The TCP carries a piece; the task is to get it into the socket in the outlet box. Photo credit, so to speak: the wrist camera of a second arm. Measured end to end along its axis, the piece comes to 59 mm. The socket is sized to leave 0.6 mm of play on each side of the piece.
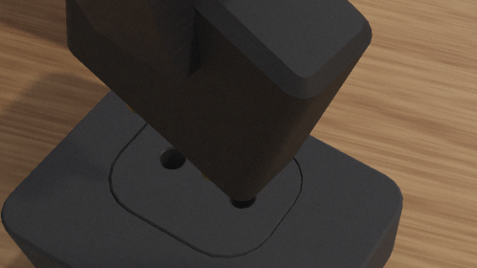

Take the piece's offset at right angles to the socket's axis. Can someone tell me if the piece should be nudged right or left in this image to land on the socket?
It should be nudged right.

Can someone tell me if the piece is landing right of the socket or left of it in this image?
It's landing left of it.

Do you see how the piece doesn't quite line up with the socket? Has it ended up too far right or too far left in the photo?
It's ended up too far left.

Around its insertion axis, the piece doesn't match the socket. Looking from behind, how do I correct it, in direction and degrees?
Counter-clockwise by 7°

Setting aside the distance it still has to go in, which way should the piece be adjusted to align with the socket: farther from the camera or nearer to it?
Farther

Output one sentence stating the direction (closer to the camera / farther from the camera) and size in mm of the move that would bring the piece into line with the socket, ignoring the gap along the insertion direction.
Move it 4.3 mm farther from the camera.

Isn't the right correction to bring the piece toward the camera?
No

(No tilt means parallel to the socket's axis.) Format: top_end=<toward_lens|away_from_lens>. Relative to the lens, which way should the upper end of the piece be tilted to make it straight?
top_end=away_from_lens

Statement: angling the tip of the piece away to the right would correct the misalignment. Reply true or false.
true

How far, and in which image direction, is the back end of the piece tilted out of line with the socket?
13° to the right

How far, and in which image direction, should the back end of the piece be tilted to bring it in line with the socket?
13° to the left
